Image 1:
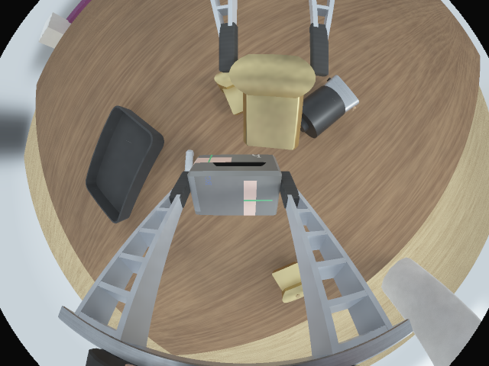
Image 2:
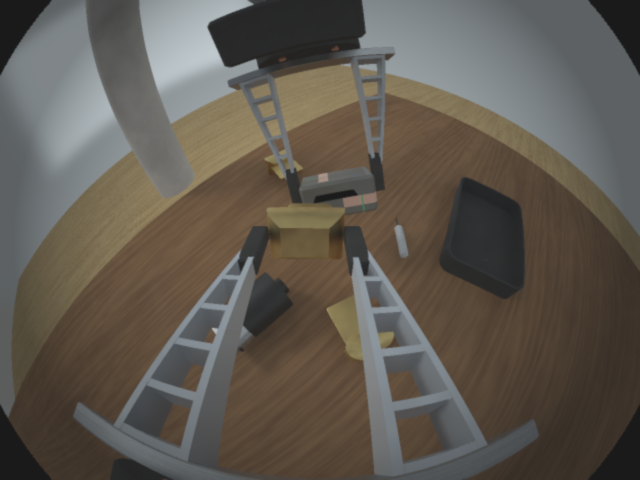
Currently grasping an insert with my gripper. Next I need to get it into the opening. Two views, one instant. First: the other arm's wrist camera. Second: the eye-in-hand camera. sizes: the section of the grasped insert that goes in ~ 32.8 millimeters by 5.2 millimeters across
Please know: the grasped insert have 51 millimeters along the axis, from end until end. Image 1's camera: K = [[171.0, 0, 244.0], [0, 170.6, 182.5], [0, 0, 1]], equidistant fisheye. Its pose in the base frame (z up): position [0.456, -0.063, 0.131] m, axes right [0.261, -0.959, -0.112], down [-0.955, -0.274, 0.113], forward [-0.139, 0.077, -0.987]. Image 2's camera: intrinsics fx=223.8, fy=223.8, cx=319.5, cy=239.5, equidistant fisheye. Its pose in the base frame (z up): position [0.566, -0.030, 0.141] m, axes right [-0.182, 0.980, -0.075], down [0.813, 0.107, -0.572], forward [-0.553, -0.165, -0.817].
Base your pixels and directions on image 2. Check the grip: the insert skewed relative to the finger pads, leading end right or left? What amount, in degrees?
1 degree right

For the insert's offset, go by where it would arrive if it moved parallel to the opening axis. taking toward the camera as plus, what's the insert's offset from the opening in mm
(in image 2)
-3.6 mm

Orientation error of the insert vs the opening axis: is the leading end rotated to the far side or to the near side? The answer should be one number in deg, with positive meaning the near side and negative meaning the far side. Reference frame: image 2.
-1

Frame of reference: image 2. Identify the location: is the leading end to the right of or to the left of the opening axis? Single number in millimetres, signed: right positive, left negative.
-17.7

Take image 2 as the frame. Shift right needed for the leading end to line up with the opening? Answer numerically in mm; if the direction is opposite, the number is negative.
17.7

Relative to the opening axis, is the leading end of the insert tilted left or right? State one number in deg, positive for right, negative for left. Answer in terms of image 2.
0

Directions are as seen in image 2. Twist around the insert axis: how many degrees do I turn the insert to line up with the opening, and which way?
12°, counterclockwise
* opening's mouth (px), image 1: (239, 164)
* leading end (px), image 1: (270, 146)
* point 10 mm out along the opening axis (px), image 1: (238, 148)
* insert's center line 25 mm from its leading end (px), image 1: (272, 103)
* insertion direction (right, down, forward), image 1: [0.00, 0.85, 0.53]
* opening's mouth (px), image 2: (335, 196)
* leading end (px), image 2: (309, 206)
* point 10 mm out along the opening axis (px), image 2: (335, 200)
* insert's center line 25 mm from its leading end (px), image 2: (307, 221)
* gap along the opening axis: 11.5 mm
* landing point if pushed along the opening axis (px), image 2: (310, 201)
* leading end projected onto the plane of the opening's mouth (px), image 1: (268, 163)
